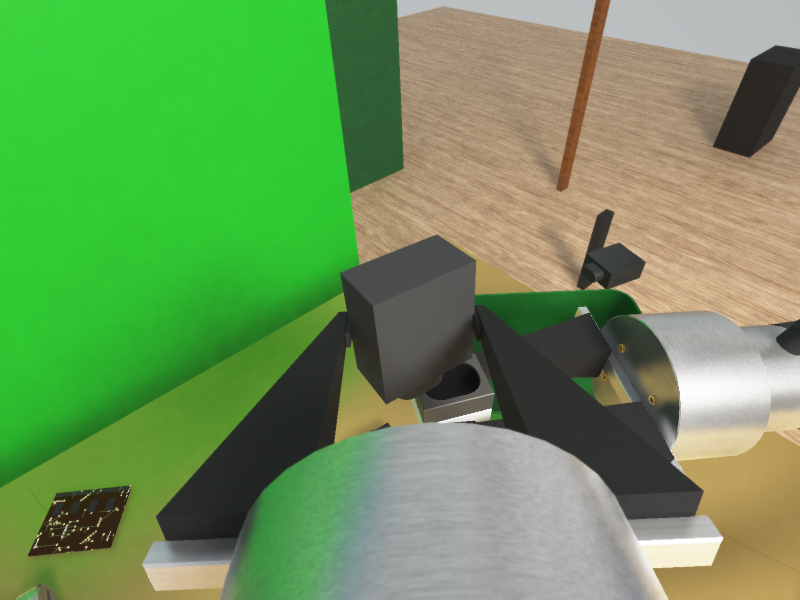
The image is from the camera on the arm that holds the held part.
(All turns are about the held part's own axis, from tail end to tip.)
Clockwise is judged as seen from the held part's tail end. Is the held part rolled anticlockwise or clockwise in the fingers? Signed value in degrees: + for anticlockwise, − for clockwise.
31
